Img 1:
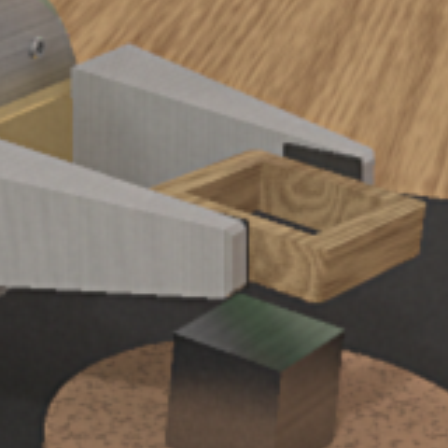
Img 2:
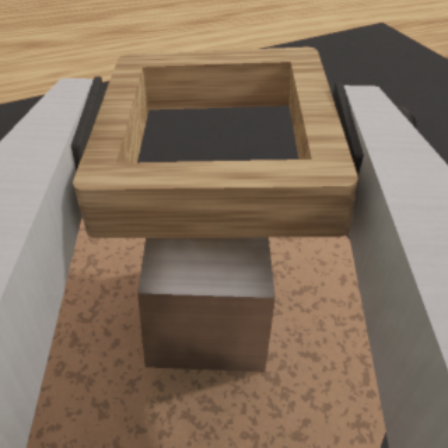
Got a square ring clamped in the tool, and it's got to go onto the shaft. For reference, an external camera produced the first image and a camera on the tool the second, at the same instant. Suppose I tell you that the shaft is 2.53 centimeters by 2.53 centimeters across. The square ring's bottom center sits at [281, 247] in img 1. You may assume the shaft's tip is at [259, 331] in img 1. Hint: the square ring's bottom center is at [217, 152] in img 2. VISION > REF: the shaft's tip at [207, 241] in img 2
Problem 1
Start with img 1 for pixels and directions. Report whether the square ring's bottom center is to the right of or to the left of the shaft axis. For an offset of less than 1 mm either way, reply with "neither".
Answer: Right

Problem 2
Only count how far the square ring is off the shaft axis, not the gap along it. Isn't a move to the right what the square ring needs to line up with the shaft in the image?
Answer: No

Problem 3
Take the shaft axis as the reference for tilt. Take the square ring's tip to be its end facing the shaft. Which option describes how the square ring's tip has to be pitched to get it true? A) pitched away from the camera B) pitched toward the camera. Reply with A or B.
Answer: A

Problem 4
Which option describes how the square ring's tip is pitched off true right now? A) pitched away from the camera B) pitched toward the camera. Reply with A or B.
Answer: B

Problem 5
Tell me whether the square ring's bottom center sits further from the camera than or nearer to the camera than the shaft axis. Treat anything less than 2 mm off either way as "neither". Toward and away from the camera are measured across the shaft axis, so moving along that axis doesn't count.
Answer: Nearer

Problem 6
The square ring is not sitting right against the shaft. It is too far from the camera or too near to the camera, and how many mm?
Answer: Too near to the camera, by 3 mm.

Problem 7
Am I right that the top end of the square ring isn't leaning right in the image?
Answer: No

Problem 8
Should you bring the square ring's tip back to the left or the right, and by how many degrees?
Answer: The right, 2°

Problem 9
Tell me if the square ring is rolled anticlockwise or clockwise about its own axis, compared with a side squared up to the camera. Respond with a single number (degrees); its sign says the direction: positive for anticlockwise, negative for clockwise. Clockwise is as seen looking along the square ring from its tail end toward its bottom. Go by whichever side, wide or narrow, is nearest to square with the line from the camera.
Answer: -29
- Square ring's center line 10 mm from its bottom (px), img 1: [287, 200]
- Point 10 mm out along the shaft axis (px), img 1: [263, 285]
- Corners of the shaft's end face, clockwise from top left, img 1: [173, 332], [239, 293], [344, 329], [281, 371]
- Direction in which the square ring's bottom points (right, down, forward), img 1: [-0.11, 0.98, 0.16]
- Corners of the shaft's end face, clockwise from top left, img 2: [152, 195], [264, 198], [275, 297], [137, 293]
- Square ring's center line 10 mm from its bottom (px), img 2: [214, 109]
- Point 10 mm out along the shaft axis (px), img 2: [207, 206]
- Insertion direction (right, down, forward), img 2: [0.01, 0.84, 0.55]
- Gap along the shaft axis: 0.020 m
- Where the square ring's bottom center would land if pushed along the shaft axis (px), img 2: [214, 226]
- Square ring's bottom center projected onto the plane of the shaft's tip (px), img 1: [273, 339]

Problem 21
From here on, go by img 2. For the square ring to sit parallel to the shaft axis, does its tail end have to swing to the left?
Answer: No

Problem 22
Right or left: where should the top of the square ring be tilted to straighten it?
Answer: right

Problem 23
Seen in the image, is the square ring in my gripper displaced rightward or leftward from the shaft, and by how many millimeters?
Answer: Rightward, 2 mm
